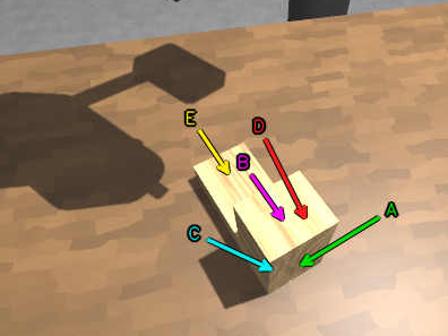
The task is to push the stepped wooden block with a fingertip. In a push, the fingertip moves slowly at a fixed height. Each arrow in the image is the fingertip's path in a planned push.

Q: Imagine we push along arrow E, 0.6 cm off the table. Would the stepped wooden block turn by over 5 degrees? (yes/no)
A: no
